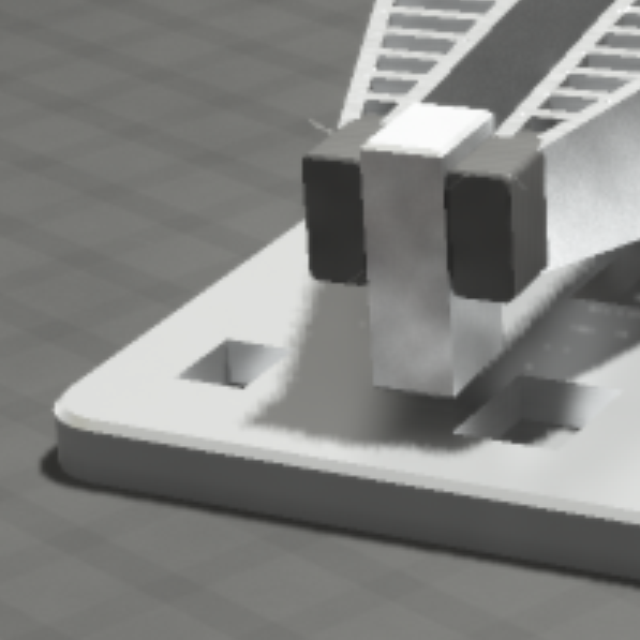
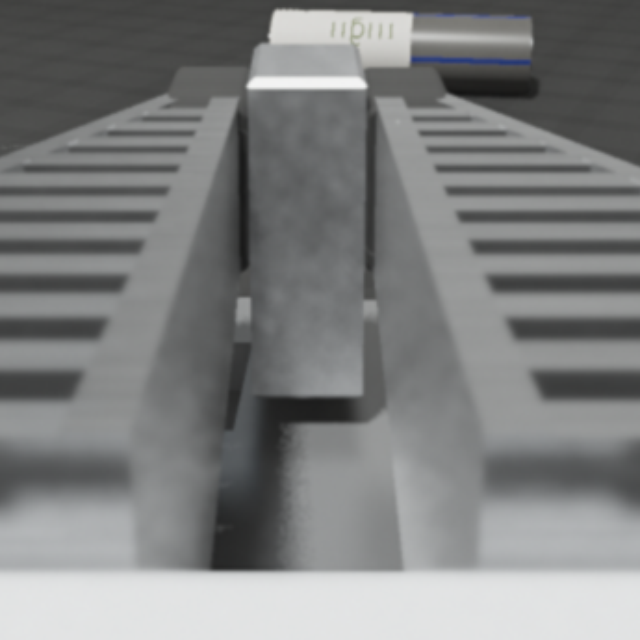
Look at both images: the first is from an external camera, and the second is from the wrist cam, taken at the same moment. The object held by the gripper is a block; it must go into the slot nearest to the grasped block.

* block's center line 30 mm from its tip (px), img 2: [307, 136]
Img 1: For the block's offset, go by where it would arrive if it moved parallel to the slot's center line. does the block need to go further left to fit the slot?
no
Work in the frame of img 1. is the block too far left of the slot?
yes
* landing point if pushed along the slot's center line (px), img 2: [307, 389]
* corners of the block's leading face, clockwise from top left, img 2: [263, 333], [350, 333], [355, 398], [259, 398]
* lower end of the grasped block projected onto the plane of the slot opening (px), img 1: [440, 393]
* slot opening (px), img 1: [538, 411]
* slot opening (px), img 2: [176, 381]
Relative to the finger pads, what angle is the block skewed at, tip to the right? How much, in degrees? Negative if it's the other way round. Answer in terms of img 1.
0
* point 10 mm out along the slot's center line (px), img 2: [174, 310]
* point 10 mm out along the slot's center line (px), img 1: [535, 350]
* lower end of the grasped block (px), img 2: [307, 364]
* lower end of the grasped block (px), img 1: [439, 372]
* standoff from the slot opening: 3.5 mm
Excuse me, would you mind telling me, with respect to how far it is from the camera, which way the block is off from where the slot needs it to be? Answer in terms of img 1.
Too far from the camera
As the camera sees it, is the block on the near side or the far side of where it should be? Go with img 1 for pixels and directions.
the far side
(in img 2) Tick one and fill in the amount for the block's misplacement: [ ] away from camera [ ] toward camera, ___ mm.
Toward camera, 3.0 mm
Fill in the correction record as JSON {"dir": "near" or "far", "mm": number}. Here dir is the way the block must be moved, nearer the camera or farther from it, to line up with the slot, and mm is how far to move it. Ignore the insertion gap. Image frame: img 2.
{"dir": "far", "mm": 3.0}
